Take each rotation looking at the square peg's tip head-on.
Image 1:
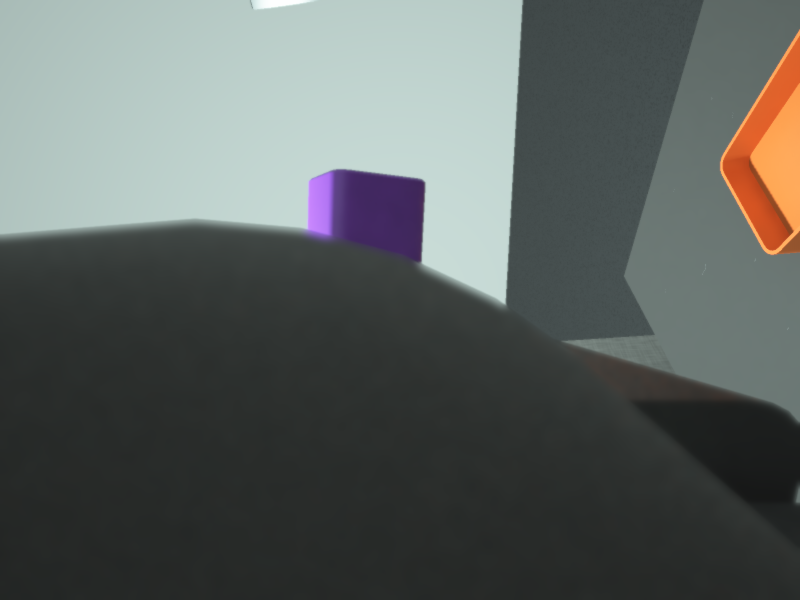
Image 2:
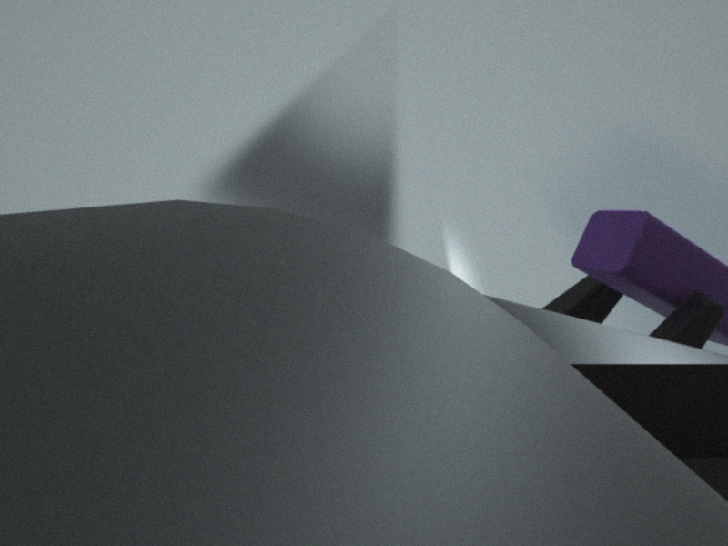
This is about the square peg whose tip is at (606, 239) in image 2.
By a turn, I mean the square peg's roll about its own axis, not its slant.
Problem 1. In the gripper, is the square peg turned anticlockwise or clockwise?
anticlockwise
